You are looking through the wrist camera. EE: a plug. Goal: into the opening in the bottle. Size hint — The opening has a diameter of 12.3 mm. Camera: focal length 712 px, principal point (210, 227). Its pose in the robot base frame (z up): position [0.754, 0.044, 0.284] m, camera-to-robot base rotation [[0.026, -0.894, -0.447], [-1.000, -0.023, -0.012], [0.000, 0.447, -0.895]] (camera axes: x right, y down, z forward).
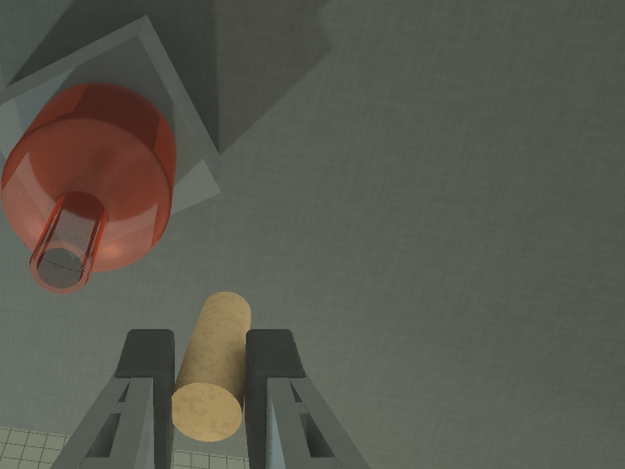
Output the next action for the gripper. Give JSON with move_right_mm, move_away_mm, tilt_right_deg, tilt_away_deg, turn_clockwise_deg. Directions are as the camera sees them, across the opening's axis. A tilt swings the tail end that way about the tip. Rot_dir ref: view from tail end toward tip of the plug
{"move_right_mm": -39.6, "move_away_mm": 20.3, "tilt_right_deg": 8, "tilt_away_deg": -1, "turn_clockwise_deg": 0}
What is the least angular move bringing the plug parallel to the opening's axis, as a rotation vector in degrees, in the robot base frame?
[8, 0, 0]
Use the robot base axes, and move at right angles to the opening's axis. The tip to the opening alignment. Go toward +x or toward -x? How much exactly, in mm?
13.0 mm -x
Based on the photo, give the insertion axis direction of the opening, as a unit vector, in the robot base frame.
[0.00, 0.00, -1.00]
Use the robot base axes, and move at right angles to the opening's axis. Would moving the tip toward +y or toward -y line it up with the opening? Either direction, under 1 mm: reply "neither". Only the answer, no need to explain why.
+y
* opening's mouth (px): (59, 268)
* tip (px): (226, 312)
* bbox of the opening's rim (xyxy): [36, 248, 83, 288]
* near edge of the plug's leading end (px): (232, 292)
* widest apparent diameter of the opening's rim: 47 px
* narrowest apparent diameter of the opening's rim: 40 px
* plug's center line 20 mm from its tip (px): (213, 371)
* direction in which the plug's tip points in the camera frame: [0.14, -0.43, 0.89]
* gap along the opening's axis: 38.8 mm
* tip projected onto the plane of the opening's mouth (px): (223, 228)
